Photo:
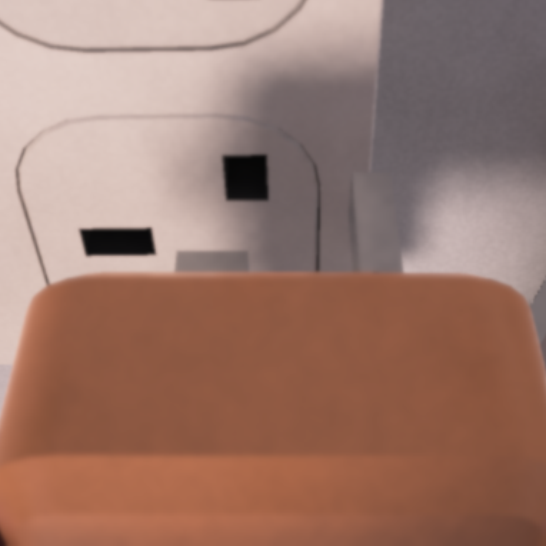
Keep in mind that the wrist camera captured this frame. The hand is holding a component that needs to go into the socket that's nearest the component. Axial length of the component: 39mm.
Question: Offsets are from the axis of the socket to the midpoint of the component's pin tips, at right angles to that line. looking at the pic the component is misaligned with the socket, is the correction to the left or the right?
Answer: to the left

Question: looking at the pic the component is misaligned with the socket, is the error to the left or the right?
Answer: to the right

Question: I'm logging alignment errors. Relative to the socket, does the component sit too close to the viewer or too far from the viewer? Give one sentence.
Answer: It sits too close to the viewer.

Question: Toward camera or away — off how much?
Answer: 9.2 mm toward the camera.

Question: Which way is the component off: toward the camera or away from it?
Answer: Toward the camera, 9.2 mm.
